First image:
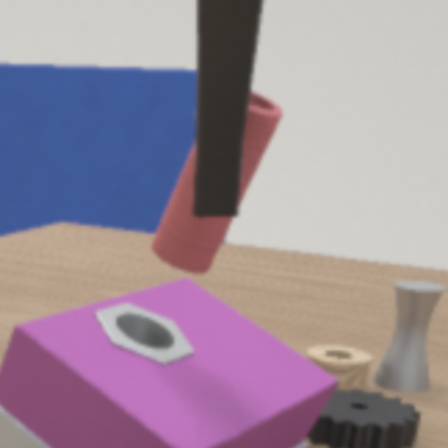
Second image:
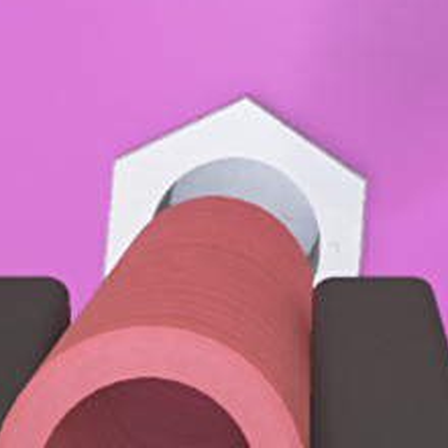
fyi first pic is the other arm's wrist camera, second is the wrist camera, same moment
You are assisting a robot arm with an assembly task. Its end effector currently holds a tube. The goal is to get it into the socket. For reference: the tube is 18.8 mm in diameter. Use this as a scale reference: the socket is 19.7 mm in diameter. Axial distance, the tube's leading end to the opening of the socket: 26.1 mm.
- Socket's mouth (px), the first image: [145, 331]
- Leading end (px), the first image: [180, 257]
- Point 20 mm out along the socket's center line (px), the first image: [170, 274]
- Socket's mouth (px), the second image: [233, 245]
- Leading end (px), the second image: [214, 297]
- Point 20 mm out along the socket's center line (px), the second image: [220, 287]
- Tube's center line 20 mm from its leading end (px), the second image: [193, 359]
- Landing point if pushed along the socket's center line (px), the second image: [233, 241]
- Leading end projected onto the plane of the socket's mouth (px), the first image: [146, 331]
